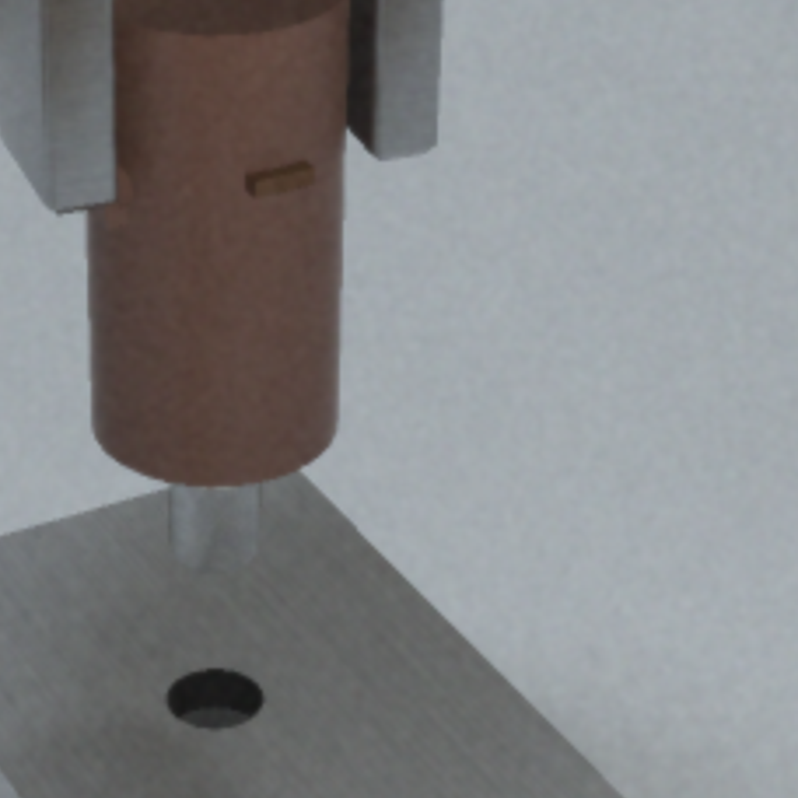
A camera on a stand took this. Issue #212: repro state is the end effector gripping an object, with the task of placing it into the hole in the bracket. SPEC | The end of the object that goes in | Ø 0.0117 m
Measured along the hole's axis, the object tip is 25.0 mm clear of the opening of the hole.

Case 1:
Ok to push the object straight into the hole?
Yes. It's lined up and straight, so slide it straight in.
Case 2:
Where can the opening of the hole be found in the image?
[215, 698]
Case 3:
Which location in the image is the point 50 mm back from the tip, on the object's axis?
[214, 211]
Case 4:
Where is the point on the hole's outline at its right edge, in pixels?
[263, 698]
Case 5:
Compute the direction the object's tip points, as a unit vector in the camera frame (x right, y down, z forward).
[-0.01, 0.85, 0.53]
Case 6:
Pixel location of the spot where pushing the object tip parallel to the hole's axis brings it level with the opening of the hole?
[215, 699]
